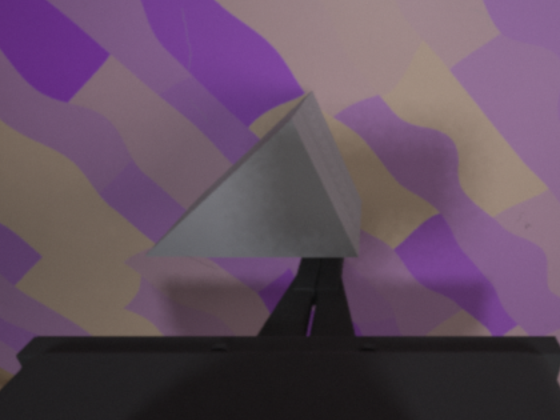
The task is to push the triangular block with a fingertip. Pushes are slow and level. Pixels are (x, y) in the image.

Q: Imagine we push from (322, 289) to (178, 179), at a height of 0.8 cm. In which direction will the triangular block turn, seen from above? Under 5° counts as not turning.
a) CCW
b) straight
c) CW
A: c
